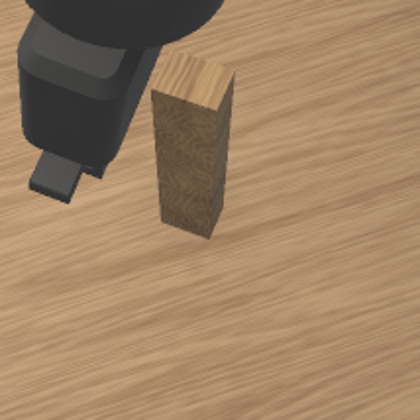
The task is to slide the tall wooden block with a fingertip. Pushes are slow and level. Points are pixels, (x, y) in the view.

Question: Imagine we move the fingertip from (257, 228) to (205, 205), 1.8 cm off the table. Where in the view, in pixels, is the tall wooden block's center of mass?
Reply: (192, 157)

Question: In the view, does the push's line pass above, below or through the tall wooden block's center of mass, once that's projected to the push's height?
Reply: Through it

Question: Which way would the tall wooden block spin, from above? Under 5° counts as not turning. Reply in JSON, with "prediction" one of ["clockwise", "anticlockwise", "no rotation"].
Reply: {"prediction": "no rotation"}
